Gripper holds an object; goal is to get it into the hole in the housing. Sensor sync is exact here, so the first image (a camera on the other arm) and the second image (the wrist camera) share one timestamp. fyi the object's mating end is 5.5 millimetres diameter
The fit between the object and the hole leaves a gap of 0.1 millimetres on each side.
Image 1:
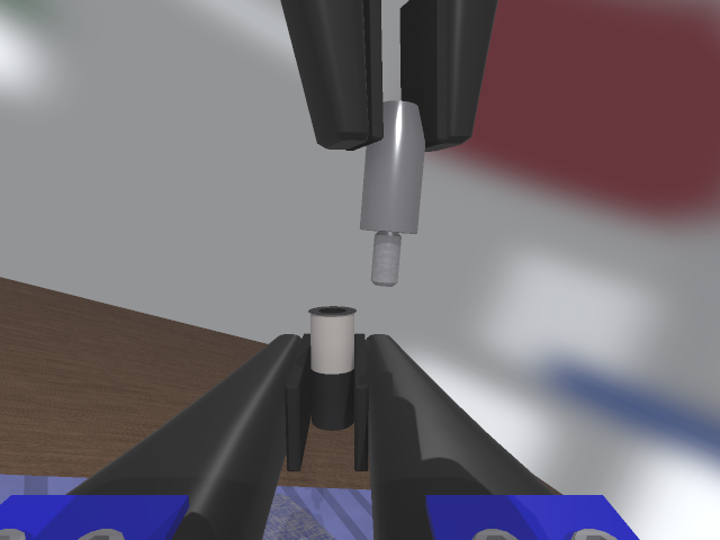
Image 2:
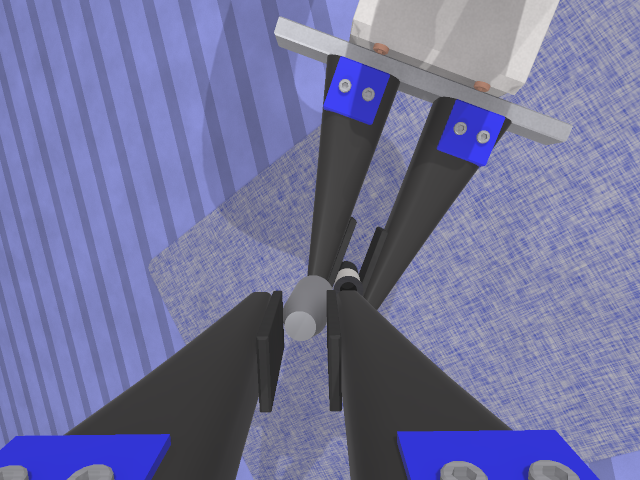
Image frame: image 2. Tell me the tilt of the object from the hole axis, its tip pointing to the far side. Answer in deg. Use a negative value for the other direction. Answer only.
0
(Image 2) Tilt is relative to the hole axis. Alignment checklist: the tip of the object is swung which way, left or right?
right
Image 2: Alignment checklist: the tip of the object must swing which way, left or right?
left
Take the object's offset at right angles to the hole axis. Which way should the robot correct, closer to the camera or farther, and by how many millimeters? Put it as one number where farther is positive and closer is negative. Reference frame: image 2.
+4 mm
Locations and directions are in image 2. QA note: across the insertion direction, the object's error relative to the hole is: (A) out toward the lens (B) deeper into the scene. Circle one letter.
A
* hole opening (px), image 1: (332, 310)
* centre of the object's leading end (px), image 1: (383, 285)
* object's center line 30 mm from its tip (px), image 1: (396, 136)
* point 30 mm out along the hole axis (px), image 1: (331, 162)
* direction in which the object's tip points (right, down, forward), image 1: [-0.08, 0.99, 0.09]
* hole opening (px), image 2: (348, 290)
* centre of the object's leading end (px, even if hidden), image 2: (318, 283)
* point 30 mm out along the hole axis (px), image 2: (352, 323)
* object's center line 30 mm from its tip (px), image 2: (303, 317)
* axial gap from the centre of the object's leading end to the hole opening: 5 mm
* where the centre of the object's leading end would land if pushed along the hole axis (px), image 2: (318, 279)
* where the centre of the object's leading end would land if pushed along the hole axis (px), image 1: (383, 310)
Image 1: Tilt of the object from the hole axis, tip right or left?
left
